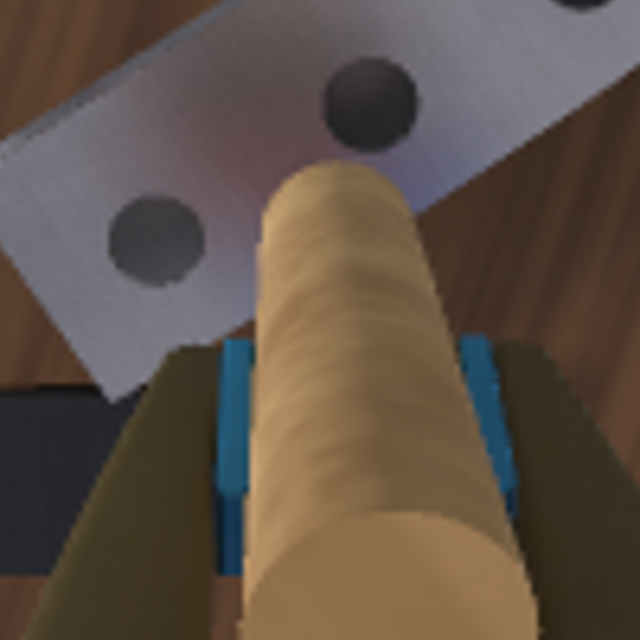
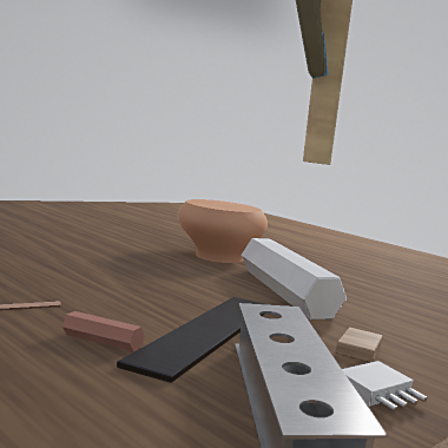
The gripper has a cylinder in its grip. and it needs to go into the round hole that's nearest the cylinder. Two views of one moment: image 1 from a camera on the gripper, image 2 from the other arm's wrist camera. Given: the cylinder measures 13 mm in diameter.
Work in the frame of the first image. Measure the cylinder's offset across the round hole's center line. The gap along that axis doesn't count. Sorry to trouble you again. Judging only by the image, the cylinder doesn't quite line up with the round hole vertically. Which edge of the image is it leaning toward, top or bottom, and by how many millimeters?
Top, 2.3 mm
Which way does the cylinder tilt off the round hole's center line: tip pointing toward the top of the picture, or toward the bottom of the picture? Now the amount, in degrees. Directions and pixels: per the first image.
1.4° up
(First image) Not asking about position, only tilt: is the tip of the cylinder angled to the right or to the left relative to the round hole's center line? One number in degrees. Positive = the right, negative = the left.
1.1
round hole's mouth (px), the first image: x=371, y=105
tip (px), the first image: x=337, y=235
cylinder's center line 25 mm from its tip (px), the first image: x=349, y=325
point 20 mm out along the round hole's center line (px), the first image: x=382, y=130
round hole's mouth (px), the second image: x=281, y=338
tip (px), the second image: x=316, y=163
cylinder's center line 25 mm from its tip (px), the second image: x=324, y=103
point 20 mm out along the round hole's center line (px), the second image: x=286, y=300
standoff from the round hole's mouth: 84.8 mm
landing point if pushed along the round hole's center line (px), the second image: x=292, y=334
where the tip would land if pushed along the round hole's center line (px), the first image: x=305, y=89
